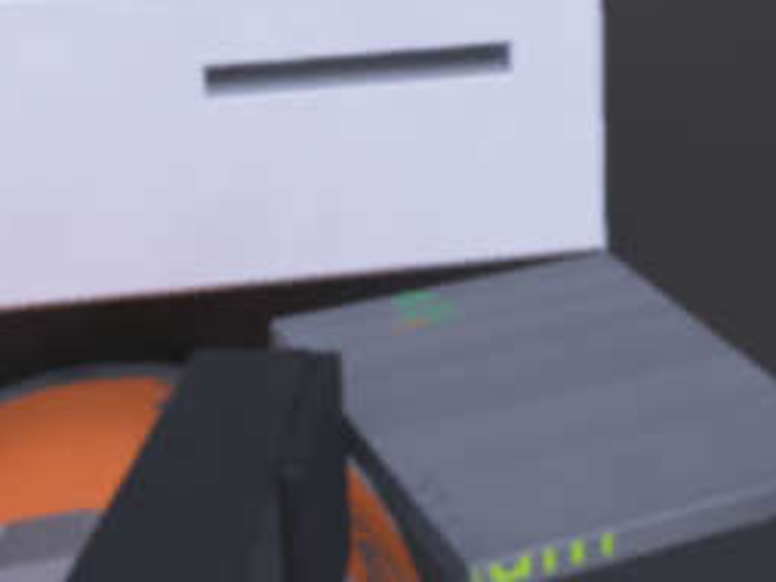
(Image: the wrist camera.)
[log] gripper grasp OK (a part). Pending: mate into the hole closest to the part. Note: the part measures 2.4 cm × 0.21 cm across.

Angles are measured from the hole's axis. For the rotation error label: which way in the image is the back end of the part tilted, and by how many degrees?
Right, 13°
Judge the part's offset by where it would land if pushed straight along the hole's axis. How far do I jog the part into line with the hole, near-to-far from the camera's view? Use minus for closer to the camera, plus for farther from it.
-7.0 mm
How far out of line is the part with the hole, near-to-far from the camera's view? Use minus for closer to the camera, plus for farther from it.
+7.0 mm
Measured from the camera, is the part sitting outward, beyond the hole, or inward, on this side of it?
Outward
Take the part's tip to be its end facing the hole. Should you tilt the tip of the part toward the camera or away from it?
away
